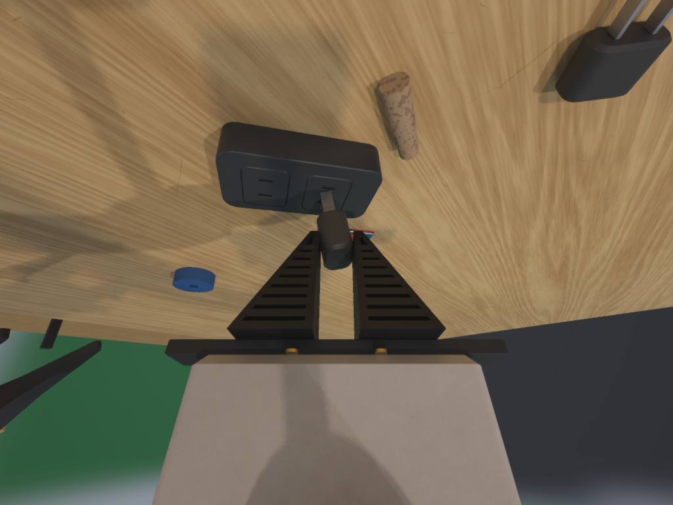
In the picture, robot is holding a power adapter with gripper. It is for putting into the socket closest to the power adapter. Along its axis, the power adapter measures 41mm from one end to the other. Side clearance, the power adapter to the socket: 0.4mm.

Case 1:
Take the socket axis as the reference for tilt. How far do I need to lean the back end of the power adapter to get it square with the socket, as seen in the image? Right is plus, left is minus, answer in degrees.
-8°

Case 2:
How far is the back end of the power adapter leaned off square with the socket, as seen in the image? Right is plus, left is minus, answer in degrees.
8°

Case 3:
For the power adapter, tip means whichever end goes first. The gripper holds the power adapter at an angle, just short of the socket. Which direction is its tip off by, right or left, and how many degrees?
Left, 8 degrees

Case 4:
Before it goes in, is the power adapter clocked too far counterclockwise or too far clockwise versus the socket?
counterclockwise

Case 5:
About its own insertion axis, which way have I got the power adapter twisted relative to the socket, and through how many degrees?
Counterclockwise, through 13 degrees.
